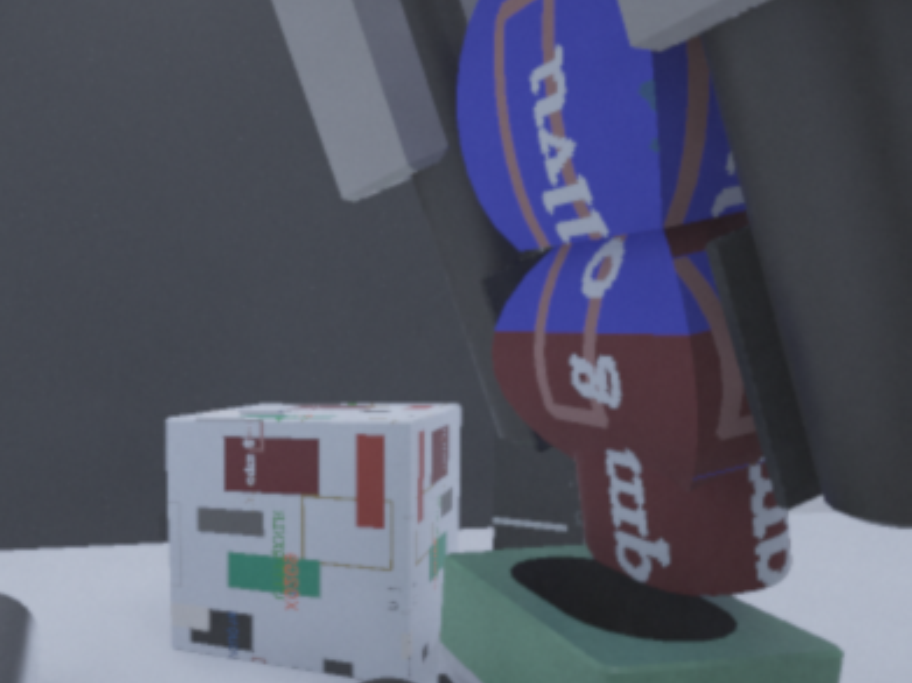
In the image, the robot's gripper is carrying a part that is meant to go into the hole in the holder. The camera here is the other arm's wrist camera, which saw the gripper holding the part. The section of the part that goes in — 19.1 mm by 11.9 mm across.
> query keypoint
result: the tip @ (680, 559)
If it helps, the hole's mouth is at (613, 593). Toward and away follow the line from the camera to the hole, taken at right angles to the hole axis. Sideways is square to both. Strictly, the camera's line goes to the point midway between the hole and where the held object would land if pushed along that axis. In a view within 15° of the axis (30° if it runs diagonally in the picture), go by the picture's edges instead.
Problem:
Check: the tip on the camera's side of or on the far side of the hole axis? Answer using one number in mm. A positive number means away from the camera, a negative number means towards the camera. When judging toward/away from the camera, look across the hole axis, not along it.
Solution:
4.1
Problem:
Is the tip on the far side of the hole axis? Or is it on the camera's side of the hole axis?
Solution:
Far side
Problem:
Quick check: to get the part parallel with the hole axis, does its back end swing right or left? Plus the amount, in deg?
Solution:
Right, 10°
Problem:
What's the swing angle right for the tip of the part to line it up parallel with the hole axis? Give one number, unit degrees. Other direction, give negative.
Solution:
-10
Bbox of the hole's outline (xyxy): [510, 556, 737, 642]
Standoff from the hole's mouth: 2.9 mm
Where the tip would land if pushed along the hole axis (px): (677, 588)
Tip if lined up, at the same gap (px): (616, 564)
